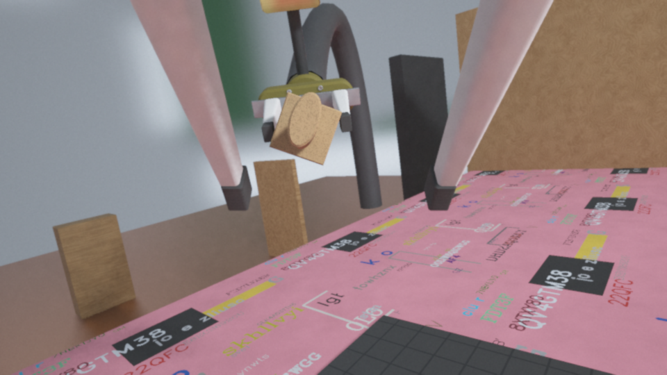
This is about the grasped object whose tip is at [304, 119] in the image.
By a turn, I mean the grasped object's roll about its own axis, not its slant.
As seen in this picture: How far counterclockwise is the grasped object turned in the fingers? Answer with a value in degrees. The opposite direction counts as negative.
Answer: -27

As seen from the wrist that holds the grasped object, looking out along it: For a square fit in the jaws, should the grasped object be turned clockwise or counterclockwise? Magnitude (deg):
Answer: Clockwise, 27°

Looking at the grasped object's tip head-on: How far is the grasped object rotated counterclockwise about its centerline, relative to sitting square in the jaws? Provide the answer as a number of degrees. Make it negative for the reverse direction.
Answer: -27

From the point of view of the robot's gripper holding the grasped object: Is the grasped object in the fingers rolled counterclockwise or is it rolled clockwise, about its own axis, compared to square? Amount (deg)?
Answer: Counterclockwise, 27°
